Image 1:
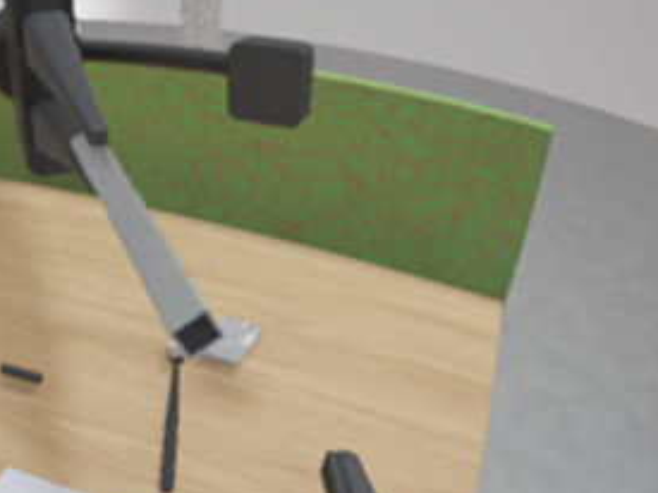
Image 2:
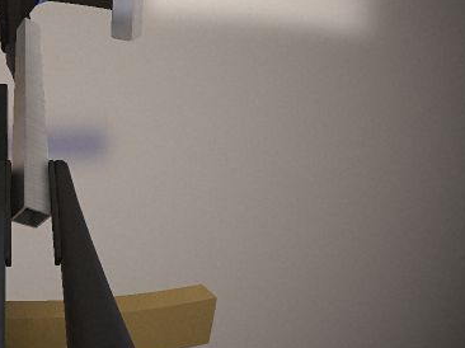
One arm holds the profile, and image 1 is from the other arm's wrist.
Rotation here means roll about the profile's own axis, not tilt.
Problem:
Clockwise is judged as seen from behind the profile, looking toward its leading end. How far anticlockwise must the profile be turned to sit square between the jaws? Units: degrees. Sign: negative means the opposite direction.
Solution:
30
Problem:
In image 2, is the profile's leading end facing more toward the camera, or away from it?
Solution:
away
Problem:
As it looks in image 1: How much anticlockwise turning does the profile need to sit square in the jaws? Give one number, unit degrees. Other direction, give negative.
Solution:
-30
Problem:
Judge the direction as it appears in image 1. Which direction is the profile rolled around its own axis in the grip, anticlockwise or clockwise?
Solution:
anticlockwise
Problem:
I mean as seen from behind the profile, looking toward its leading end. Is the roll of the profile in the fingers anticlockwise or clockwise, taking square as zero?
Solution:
clockwise
